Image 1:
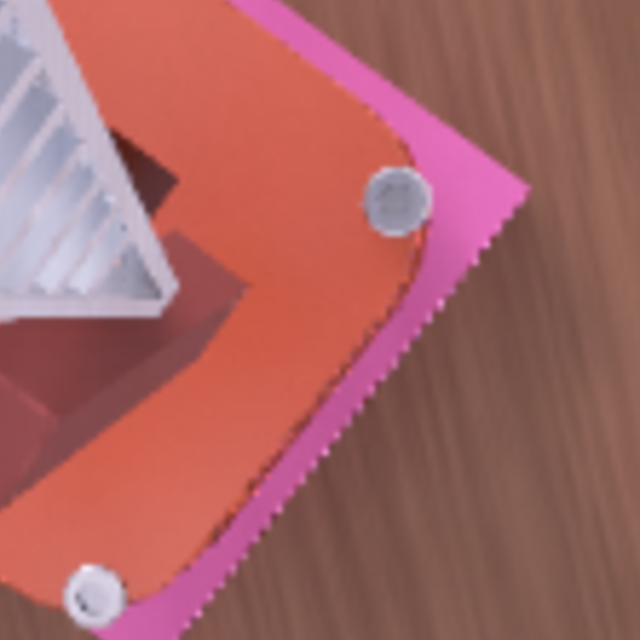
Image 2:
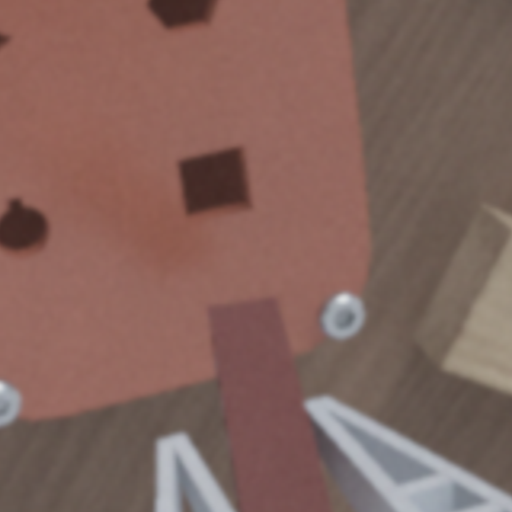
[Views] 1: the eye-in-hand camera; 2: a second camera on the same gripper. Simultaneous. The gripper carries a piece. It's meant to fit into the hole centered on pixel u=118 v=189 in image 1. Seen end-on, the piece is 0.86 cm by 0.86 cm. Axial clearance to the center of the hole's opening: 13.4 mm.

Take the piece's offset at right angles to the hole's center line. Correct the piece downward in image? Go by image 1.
No

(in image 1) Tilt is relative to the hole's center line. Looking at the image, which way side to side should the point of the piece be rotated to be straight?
Left

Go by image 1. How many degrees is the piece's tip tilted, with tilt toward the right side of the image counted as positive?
6°

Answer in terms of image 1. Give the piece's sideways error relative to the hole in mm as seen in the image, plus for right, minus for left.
+9.6 mm

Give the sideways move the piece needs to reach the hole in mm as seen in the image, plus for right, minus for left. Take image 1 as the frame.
-9.6 mm

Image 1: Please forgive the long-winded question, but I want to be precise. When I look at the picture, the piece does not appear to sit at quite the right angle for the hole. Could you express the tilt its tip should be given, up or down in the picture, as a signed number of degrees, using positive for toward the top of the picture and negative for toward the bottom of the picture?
-10°

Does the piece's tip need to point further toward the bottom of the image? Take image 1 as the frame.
Yes
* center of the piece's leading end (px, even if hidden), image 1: x=188, y=293
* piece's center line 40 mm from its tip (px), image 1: x=24, y=400
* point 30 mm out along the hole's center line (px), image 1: x=36, y=177
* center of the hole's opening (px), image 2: x=215, y=185
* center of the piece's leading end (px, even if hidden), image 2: x=244, y=329
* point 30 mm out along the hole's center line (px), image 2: x=298, y=284
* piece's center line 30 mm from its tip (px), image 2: x=276, y=478
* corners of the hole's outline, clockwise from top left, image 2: x=177, y=160, x=243, y=144, x=252, y=208, x=187, y=224
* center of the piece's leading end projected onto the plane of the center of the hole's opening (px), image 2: x=213, y=283
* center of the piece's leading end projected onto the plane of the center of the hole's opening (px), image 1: x=213, y=291
